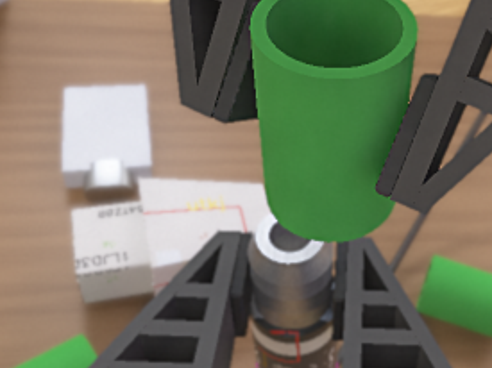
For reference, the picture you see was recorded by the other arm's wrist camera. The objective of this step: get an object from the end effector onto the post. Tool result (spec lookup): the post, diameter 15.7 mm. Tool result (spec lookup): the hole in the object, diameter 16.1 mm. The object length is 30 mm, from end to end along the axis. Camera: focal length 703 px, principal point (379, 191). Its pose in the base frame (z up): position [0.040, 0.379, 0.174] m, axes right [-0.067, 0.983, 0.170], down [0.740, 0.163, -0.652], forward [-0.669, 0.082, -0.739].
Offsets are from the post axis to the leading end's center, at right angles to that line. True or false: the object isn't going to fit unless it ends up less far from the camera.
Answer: False
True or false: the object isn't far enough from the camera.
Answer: True
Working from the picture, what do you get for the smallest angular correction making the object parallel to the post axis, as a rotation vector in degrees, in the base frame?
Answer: [0, 0, 0]
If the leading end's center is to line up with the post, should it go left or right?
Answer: left
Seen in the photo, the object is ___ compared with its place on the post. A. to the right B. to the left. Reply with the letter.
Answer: A
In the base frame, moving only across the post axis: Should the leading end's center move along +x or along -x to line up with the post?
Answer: -x
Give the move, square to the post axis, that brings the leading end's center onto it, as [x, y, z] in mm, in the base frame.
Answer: [-6.6, -7.8, -0.6]
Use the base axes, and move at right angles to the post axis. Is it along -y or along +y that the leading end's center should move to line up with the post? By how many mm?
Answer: -y, 8 mm
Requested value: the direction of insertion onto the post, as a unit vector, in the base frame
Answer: [-0.03, 0.10, -0.99]
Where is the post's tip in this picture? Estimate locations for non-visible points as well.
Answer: (290, 234)
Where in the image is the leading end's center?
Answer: (331, 190)
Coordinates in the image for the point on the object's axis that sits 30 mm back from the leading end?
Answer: (334, 24)
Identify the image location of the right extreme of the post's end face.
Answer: (324, 233)
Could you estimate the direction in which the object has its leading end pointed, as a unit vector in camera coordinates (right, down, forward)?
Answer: [-0.06, 0.65, 0.76]
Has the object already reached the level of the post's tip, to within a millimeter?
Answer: no
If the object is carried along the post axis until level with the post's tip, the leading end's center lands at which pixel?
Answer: (329, 269)
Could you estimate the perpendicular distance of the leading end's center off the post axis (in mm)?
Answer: 10 mm
